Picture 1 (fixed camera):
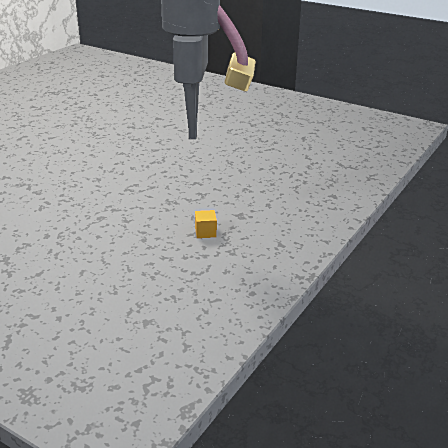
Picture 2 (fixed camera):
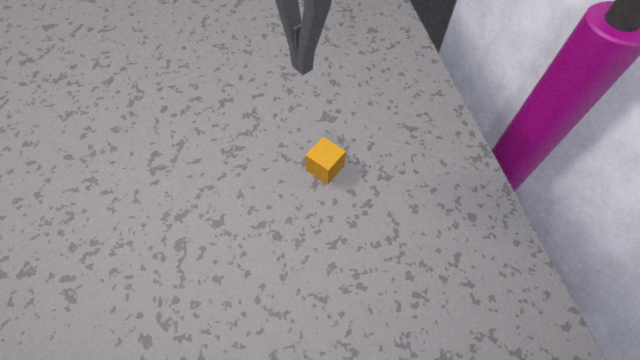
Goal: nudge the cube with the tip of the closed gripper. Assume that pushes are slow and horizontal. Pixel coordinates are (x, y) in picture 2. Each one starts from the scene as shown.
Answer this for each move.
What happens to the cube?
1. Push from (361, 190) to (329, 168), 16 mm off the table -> It slides, and turns clockwise by about 15° (seen from above).
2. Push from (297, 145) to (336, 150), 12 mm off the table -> It slides, and turns clockwise by about 50° (seen from above).
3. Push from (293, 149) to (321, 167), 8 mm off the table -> It slides, and turns counterclockwise by about 30° (seen from above).
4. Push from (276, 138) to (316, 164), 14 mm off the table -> It slides, and turns counterclockwise by about 30° (seen from above).
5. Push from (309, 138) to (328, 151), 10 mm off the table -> It slides, and turns clockwise by about 35° (seen from above).
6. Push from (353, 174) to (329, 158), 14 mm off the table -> It slides, and turns counterclockwise by about 20° (seen from above).
